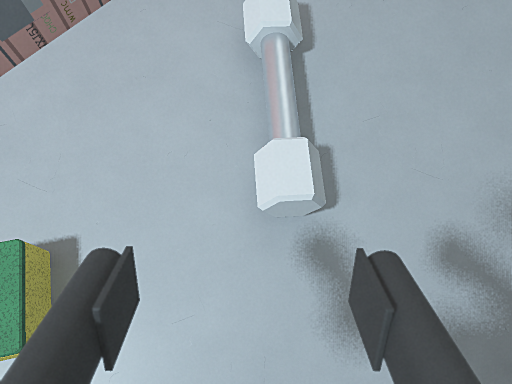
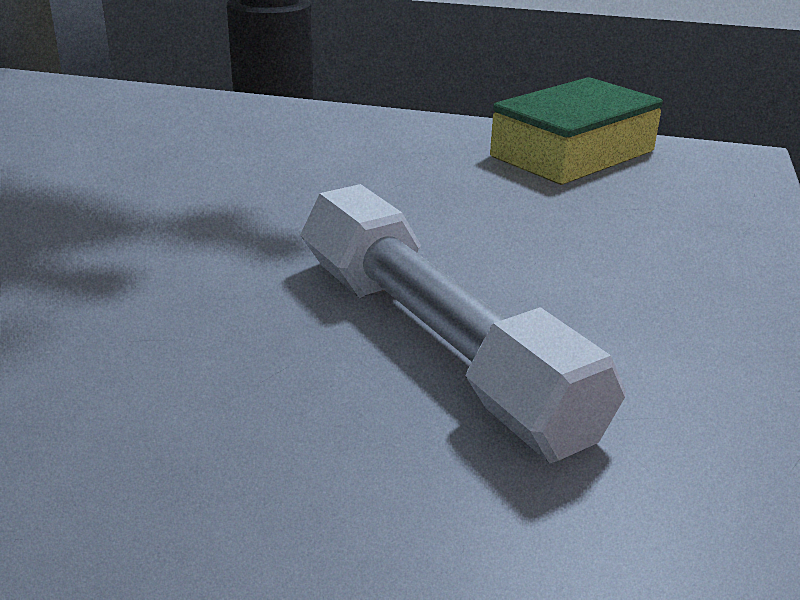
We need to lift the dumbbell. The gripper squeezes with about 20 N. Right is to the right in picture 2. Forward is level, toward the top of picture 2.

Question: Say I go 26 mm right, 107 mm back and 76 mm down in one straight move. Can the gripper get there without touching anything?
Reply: Yes.
